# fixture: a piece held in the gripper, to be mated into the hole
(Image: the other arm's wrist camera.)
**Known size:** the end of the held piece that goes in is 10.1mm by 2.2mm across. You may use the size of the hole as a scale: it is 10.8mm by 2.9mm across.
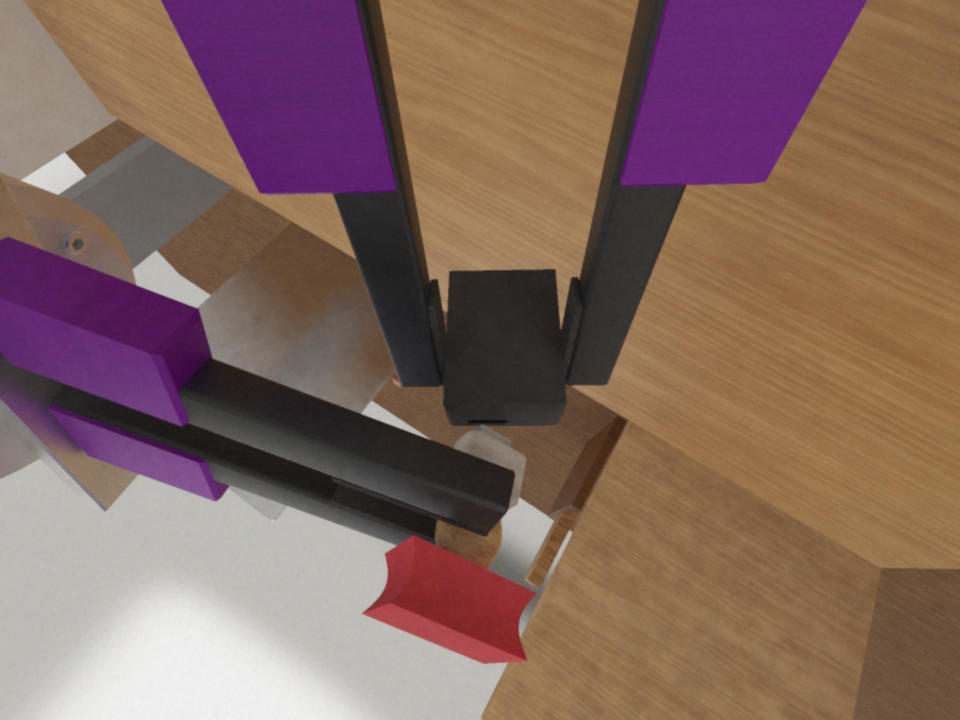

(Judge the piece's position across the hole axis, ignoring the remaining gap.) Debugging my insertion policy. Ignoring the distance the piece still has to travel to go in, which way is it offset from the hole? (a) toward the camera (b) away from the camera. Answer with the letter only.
a
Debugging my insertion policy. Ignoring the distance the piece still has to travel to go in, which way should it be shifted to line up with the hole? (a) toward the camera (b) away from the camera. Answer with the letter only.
b
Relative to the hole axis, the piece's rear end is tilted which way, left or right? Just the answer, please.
Left
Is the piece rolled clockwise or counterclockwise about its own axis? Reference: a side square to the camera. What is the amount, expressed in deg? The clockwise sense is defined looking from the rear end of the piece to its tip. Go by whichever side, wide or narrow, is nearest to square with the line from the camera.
23.3° clockwise
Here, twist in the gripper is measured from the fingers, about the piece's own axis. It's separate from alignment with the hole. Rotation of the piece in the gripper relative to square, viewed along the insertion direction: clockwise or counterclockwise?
Clockwise
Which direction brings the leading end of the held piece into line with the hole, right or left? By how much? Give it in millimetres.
2 mm left
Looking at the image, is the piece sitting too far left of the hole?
No
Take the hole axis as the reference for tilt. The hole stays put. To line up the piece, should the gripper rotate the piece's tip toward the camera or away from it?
Rotate the tip 18.7° toward the camera.
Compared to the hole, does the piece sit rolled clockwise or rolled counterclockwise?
Clockwise
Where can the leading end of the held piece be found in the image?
(494,434)
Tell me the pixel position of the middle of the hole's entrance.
(487,421)
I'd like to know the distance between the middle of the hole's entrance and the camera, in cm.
11.7 cm
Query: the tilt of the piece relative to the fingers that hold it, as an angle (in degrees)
90.0
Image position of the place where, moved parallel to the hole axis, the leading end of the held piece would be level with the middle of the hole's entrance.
(494,419)
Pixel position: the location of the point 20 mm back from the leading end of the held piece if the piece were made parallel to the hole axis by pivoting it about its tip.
(495,516)
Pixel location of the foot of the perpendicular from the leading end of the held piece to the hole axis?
(487,436)
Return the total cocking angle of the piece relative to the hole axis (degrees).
22.6
